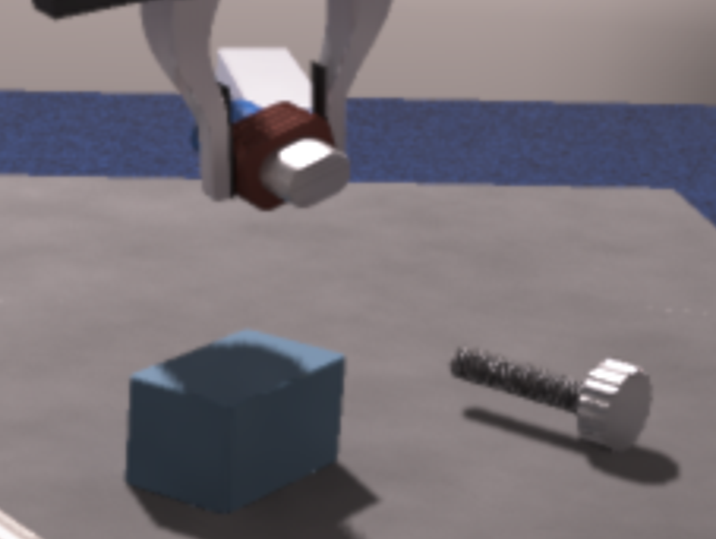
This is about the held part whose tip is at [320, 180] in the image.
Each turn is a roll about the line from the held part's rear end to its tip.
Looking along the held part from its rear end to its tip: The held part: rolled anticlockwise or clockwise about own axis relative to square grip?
clockwise
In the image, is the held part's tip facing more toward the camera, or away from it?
toward
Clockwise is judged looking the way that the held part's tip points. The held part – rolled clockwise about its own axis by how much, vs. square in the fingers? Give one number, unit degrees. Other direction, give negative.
13.2
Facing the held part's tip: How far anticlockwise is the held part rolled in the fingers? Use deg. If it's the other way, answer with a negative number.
13.2
